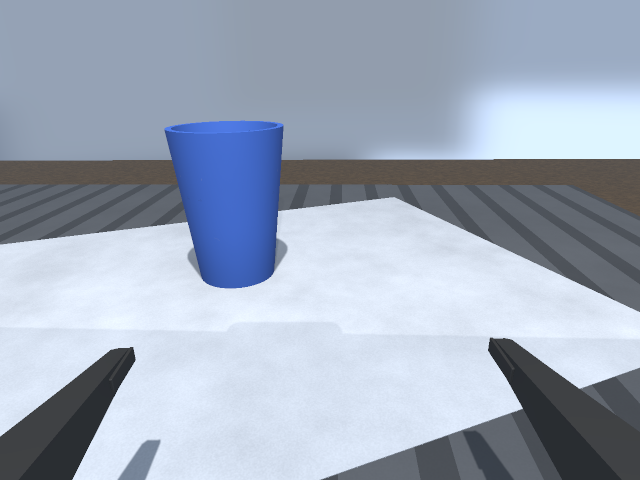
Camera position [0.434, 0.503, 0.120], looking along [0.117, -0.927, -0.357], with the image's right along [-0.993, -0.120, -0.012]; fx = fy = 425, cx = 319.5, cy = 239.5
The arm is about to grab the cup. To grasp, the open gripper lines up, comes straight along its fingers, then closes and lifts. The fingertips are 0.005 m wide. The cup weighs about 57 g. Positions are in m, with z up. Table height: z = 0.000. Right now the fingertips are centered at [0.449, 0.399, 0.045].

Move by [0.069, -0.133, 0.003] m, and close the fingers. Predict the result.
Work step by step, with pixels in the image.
Open fingertips: [141, 206] and [315, 203]
Their height above the table: 0.049 m
Way in: clear.
The fingers overlap it by 0.020 m from their tips.
Width at the pads: 0.053 m
Once gripped, the pads press on it about 20° from head-on.
Weight: about 57 g
Center of mass: [232, 206]
The pads can hold that.
Answer: It's held firmly, and lifts cleanly.
